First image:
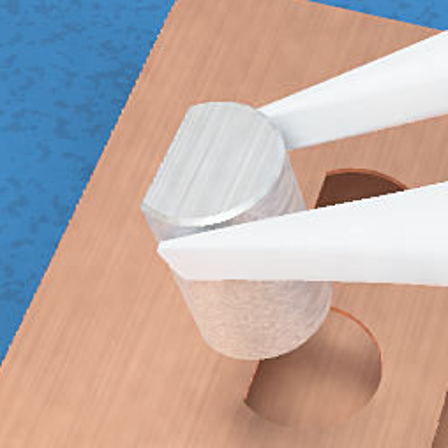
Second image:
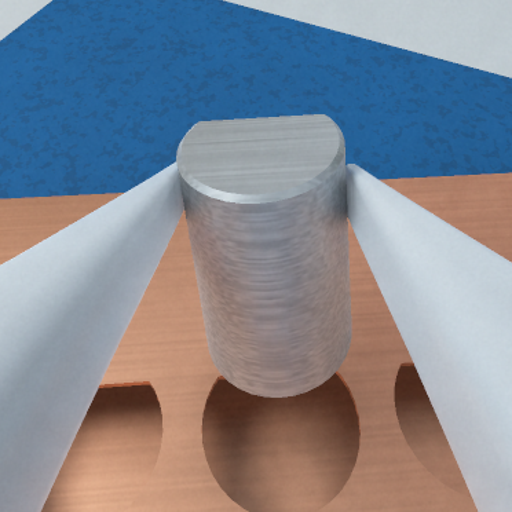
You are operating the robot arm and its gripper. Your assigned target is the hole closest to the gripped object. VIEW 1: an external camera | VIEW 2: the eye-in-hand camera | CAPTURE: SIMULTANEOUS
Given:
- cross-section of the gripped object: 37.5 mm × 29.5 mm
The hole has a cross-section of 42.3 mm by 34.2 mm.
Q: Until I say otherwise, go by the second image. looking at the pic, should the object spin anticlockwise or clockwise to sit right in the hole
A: anticlockwise

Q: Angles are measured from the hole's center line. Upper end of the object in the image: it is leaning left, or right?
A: left

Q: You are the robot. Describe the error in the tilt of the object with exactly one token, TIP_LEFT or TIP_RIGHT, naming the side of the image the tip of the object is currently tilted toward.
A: TIP_RIGHT

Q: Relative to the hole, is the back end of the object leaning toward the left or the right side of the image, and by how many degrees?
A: Toward the left side, 6 degrees

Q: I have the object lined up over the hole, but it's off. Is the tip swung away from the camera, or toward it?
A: Toward the camera.

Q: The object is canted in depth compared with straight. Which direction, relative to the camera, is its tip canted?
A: Toward the camera

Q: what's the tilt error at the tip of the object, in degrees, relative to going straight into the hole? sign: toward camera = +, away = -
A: +11°

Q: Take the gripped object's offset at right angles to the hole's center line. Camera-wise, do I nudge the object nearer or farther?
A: nearer

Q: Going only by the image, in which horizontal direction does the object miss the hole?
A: Leftward

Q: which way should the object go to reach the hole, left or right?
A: right
